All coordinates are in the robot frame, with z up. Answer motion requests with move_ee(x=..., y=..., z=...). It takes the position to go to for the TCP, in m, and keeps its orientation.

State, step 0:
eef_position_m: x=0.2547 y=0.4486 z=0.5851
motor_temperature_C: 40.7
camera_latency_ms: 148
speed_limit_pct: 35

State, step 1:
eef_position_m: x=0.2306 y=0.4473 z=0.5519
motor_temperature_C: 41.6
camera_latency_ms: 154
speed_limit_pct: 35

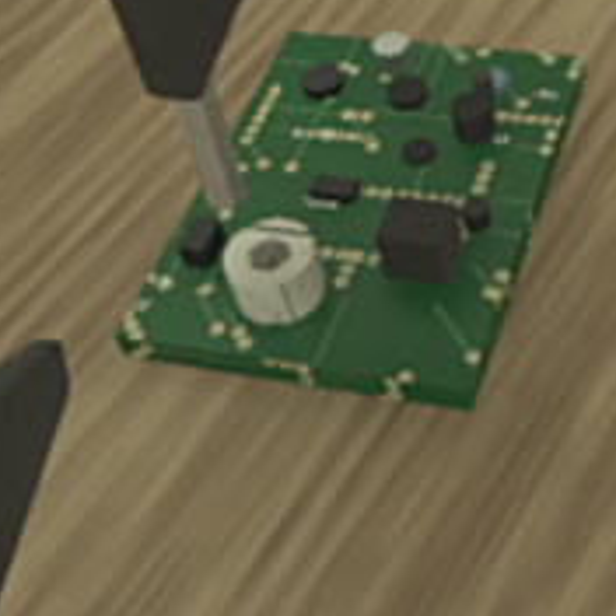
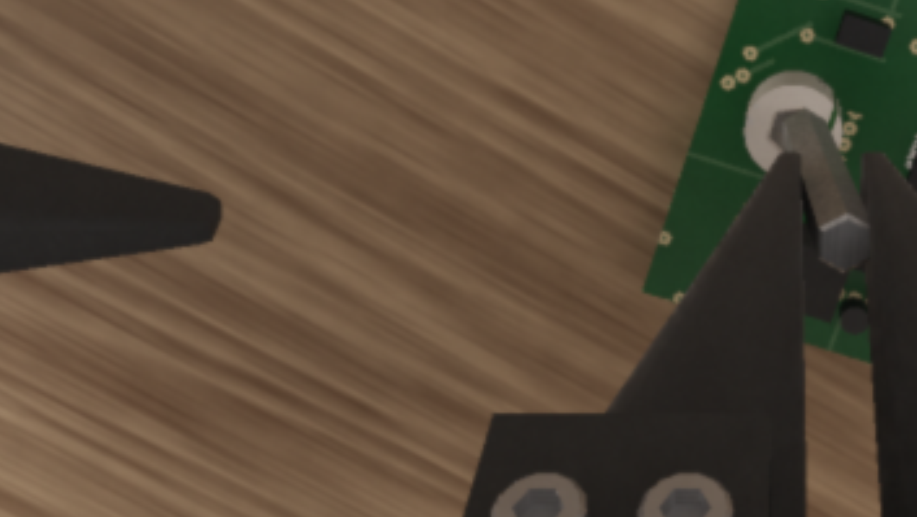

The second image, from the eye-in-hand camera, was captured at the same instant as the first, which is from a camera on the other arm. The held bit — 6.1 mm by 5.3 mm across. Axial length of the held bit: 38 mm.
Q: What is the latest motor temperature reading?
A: 41.6 C

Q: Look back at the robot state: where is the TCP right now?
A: x=0.2306 y=0.4473 z=0.5519

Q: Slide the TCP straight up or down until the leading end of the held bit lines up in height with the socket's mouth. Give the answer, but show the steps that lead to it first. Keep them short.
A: Now at x=0.2306 y=0.4473 z=0.5519
Move by x=0.0000 y=0.0000 z=-0.0105
x: 0.2306 + 0.0000 = 0.2306
y: 0.4473 + 0.0000 = 0.4473
z: 0.5519 - 0.0105 = 0.5414
=> move_ee(x=0.2306, y=0.4473, z=0.5414)

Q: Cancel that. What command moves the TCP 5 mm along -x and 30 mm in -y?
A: move_ee(x=0.2256, y=0.4173, z=0.5519)
